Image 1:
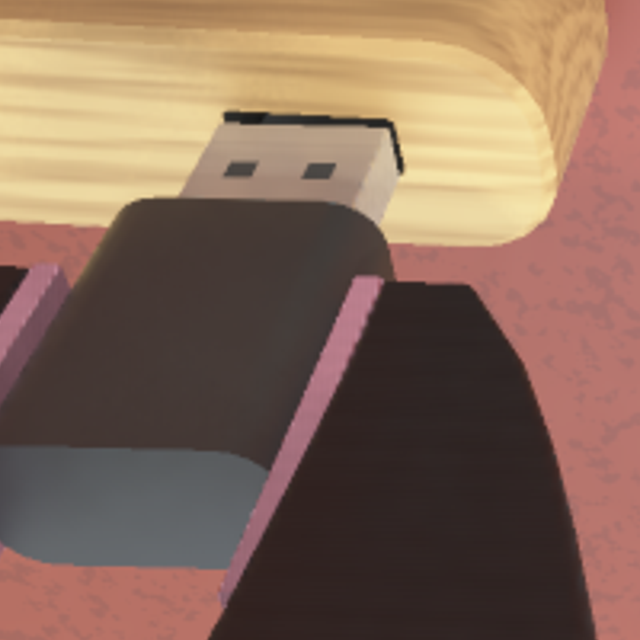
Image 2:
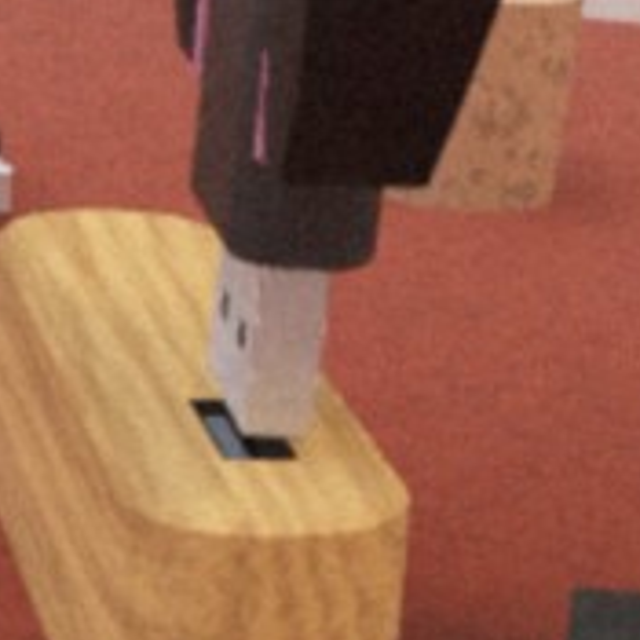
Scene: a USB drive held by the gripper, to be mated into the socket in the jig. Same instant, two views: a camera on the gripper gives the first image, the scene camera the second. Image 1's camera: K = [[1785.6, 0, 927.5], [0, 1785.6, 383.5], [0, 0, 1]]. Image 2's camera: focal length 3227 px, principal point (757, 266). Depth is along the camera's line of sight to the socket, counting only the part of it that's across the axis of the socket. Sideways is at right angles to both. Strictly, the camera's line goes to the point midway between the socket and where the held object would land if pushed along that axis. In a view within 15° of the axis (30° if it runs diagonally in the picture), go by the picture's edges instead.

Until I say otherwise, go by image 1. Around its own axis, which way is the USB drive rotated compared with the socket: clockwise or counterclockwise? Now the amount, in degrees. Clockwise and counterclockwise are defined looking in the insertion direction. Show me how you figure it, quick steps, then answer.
Across its leading end, its midline runs from (225, 148) to (395, 152)
Matched to the socket, that would run from (225, 148) to (395, 152)
So it's rolled about 0°
So: 0°
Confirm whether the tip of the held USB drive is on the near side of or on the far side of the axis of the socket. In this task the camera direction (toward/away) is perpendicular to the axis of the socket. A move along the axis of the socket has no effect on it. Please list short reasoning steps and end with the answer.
Image 1: leading end at (310, 150), socket at (314, 143)
Image 2: leading end at (257, 403), socket at (242, 428)
Let g be the gap along the axis, d the offset away from image 1's camera, and s the offset to the right in image 1
s ≈ 0.0 mm
In image 1 it looks 0.6 mm out along the axis: 0.67 g + 0.74 d = 0.6
In image 2 it looks 0.9 mm across the axis (right is positive): -0.94 d - 0.34 s = 0.9
Solving: g = 2.0 mm, d = -1.0 mm
So: Near side
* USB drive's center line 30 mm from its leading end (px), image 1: (166, 442)
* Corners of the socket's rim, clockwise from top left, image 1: (220, 110), (393, 119), (406, 175), (238, 166)
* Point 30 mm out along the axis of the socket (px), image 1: (155, 440)
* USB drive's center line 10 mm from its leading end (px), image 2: (275, 257)
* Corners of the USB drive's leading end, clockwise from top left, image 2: (205, 368), (272, 370), (312, 438), (242, 437)
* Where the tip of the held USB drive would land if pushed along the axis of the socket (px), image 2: (255, 430)
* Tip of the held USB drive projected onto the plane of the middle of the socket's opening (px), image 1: (318, 134)
